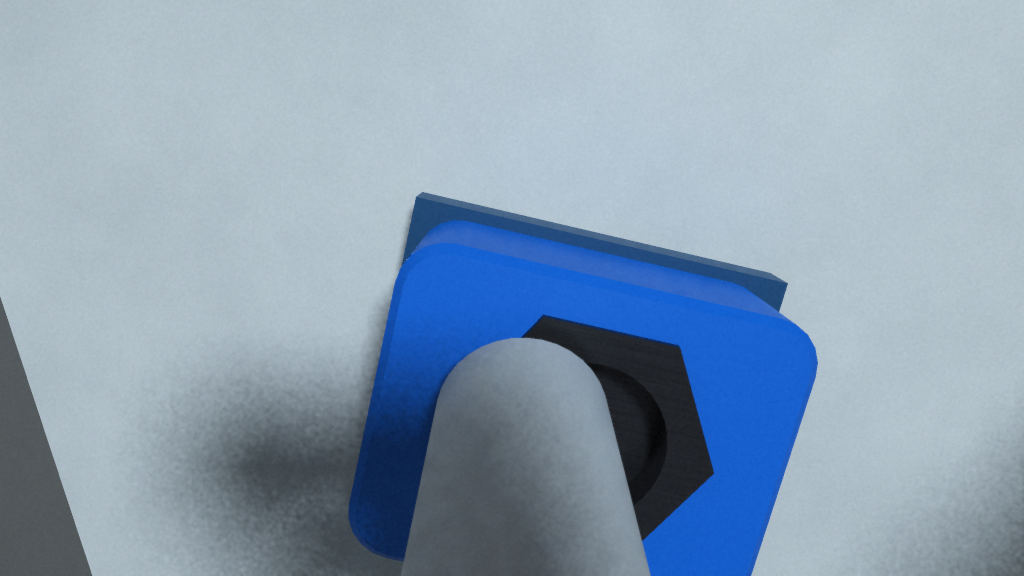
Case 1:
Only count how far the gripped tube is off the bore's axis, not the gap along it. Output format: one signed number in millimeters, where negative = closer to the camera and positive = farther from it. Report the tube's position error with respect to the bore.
-9.4
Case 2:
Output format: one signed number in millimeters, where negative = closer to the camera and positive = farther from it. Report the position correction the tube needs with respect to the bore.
9.4
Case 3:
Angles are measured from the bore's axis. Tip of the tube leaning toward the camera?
Yes
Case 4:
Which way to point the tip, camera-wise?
Away from the camera.
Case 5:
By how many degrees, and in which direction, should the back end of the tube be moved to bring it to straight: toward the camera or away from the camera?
5.9°, toward the camera
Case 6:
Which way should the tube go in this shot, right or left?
It should go right.
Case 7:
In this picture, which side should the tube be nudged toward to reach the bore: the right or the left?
It should be nudged toward the right.
